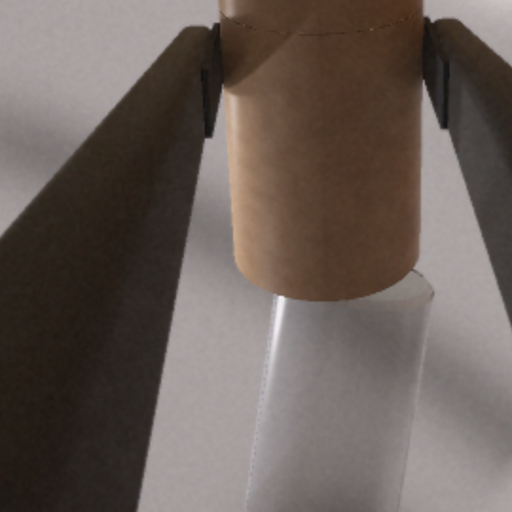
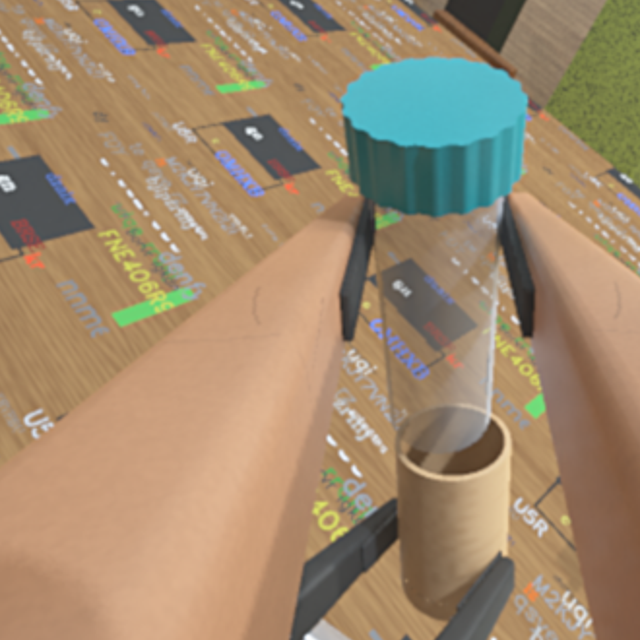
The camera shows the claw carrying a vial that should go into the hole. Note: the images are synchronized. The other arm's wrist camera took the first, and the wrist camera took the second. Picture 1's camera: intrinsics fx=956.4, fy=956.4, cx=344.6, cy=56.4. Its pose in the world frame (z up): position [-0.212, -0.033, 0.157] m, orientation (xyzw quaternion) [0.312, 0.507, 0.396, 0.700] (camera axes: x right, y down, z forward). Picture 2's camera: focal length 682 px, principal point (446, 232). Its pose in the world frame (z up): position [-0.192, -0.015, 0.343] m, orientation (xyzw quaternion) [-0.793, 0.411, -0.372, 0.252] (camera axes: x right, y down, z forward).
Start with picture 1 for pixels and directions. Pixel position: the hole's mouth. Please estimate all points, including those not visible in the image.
(327, 247)
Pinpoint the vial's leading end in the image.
(356, 273)
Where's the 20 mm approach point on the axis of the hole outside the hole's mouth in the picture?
(330, 364)
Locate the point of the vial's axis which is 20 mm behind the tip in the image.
(337, 404)
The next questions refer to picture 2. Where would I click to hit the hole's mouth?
(452, 438)
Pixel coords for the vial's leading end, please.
(439, 411)
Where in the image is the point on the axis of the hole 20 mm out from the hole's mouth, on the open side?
(452, 363)
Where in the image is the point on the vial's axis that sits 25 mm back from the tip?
(438, 337)
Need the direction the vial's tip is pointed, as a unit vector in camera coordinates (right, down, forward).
[0.01, 0.77, 0.64]
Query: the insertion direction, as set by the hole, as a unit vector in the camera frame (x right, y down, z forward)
[0.01, 0.92, 0.39]
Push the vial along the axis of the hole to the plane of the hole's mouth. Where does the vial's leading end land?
(440, 429)
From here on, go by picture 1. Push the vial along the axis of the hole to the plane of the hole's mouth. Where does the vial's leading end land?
(356, 242)
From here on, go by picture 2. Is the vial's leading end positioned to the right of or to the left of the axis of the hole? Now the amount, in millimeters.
3 mm left
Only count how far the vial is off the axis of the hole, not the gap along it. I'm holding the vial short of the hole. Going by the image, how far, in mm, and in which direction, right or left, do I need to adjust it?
3 mm, right
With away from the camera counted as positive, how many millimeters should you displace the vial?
-3 mm
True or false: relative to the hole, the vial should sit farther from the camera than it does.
False
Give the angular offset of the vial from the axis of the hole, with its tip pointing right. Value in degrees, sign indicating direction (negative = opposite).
0.0
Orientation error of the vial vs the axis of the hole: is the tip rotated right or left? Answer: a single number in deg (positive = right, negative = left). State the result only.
0.0
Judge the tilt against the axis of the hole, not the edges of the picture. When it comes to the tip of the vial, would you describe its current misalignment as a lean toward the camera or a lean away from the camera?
Away
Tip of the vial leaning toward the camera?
No
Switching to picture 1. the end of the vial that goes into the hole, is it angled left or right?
right
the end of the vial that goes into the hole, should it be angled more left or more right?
left
